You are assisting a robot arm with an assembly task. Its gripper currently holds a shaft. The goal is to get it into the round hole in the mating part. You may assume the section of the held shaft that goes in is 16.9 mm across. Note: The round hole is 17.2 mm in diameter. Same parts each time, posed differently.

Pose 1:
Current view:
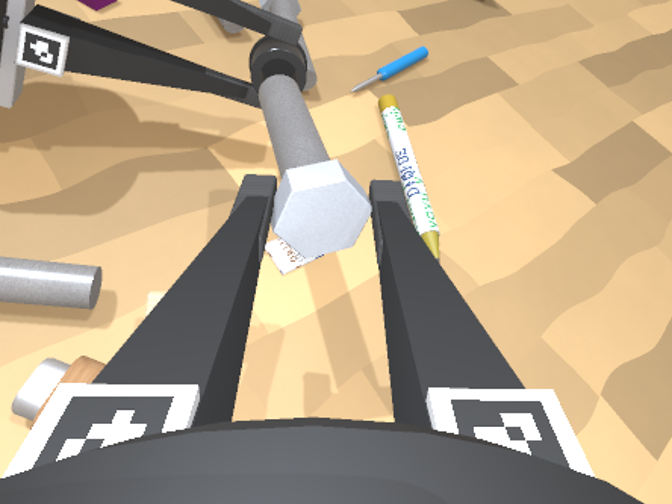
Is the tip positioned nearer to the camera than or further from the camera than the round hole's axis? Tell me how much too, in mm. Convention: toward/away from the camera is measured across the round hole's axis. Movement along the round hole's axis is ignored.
nearer, 2.6 mm

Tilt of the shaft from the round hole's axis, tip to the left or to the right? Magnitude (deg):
left, 7°

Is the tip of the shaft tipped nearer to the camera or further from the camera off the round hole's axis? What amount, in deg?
nearer, 5°
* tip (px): (279,94)
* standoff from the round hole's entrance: 31.3 mm

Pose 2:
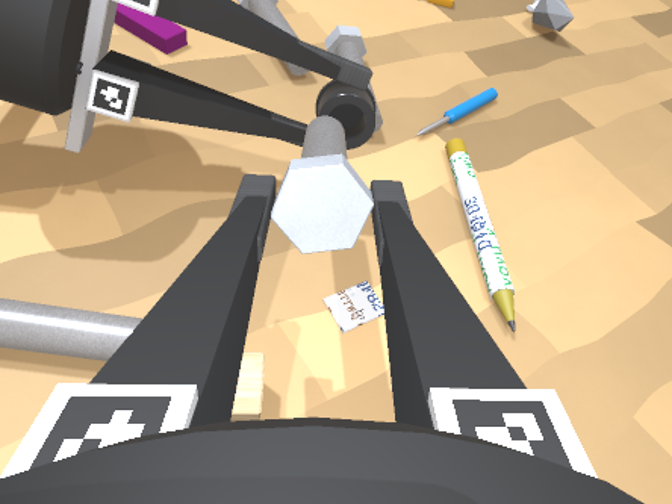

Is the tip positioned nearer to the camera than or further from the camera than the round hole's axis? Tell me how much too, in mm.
further, 3.4 mm

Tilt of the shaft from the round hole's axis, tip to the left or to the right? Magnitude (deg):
0°

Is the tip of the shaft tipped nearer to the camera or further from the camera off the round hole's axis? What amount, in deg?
further, 6°
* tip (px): (325,135)
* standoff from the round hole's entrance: 6.4 mm

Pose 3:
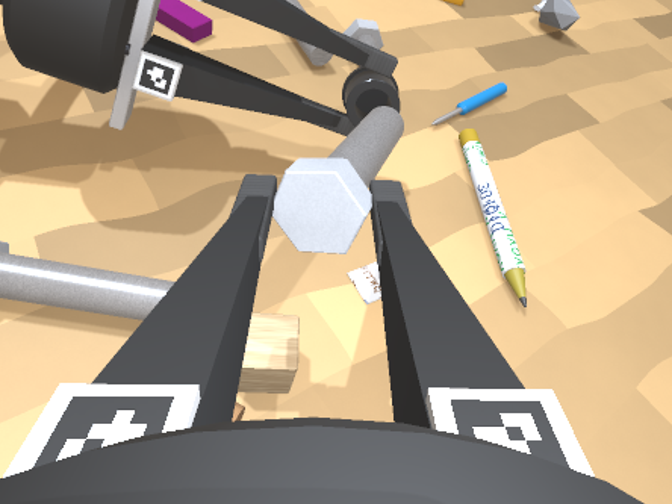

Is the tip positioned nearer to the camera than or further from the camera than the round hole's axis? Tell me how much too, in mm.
further, 1.0 mm

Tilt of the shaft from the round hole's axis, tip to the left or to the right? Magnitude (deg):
right, 17°

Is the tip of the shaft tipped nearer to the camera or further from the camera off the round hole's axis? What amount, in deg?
further, 7°
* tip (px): (384,125)
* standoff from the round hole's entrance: 26.3 mm
